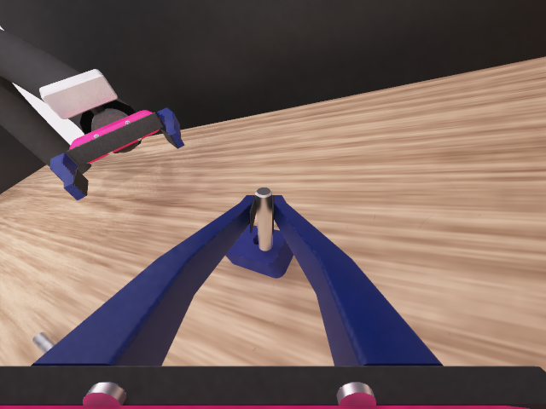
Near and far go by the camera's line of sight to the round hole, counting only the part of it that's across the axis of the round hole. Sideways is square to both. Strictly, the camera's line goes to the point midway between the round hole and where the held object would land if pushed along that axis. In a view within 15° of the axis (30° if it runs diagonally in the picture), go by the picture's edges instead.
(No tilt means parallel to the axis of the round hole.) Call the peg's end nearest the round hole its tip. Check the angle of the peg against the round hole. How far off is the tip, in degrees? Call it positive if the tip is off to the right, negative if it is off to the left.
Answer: -19°
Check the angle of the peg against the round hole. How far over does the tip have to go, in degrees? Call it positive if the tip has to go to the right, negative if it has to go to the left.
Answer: +19°
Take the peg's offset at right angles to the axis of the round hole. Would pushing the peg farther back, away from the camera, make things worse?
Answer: No
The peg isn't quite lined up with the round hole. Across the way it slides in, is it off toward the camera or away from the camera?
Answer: toward
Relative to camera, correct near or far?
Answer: Far
